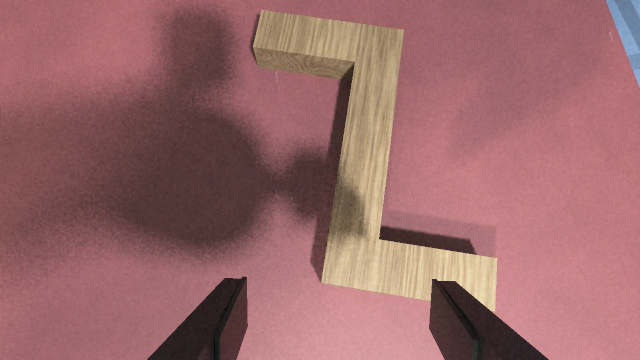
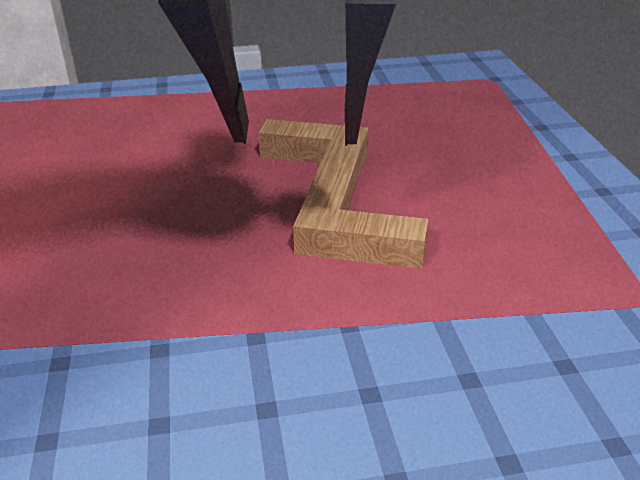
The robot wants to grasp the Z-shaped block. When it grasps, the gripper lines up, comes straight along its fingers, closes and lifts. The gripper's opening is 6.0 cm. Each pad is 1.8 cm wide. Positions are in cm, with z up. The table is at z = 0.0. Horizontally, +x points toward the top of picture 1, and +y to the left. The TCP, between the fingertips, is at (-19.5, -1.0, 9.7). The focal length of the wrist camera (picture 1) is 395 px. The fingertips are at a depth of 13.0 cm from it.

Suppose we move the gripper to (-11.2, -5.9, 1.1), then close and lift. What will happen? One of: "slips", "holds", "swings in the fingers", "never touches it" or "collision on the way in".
collision on the way in

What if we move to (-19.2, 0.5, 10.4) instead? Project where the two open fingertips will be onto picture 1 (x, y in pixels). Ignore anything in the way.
(195, 292) and (387, 294)

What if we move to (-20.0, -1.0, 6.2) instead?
(261, 312) and (407, 314)

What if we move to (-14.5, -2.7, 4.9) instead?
(305, 189) and (431, 191)

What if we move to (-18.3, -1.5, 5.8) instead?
(277, 269) and (416, 271)
